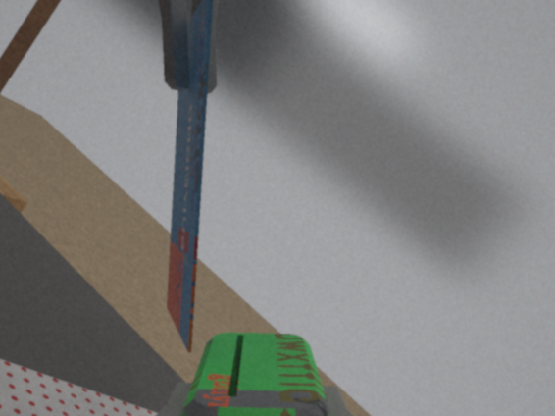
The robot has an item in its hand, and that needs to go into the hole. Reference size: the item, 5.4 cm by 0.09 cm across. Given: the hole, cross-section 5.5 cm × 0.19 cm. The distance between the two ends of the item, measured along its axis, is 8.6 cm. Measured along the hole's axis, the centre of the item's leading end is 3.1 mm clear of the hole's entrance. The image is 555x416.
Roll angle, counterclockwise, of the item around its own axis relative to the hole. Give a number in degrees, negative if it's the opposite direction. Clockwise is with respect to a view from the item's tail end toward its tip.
14
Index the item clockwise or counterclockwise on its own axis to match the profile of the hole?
Clockwise
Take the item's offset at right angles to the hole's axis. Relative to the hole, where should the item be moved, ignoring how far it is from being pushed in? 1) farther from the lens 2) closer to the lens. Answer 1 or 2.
2
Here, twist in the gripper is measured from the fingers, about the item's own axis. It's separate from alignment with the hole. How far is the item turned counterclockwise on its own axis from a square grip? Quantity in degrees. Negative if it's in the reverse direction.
-30
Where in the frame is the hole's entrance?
[237, 360]
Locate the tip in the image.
[177, 327]
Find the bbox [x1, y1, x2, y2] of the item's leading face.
[166, 308, 190, 351]
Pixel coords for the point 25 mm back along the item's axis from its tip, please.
[182, 241]
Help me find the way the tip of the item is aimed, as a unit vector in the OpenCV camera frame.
[-0.08, 0.98, 0.17]
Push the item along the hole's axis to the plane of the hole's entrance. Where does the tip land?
[177, 337]
